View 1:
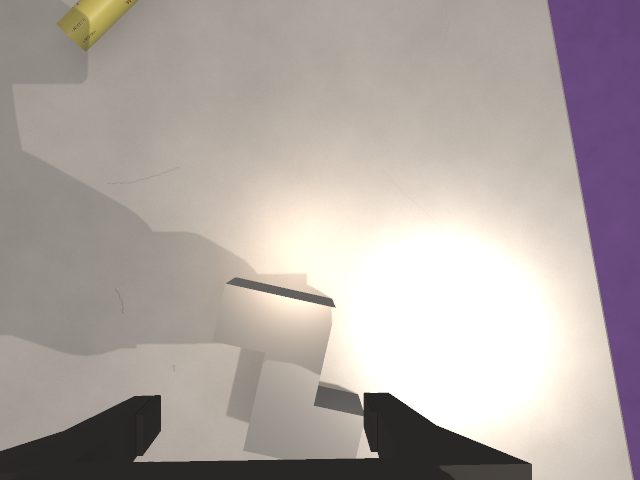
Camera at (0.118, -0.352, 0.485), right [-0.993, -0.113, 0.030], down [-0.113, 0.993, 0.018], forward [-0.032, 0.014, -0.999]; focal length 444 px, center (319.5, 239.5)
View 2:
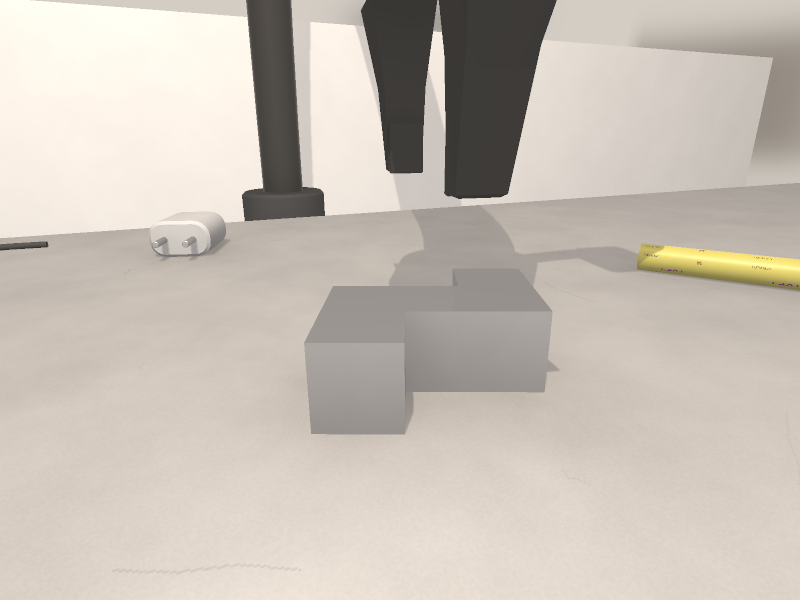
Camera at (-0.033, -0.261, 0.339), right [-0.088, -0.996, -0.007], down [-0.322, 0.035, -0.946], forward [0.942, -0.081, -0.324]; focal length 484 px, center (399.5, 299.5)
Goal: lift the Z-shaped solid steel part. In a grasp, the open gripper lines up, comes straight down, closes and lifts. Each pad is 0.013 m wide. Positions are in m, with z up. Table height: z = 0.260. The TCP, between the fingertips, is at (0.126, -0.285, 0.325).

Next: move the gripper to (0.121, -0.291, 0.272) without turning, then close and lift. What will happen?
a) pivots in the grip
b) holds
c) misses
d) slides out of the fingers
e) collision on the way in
b

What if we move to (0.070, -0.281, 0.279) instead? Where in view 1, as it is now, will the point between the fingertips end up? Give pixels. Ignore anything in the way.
(389, 393)

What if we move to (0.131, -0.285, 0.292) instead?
(259, 380)

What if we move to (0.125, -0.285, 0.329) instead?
(263, 416)
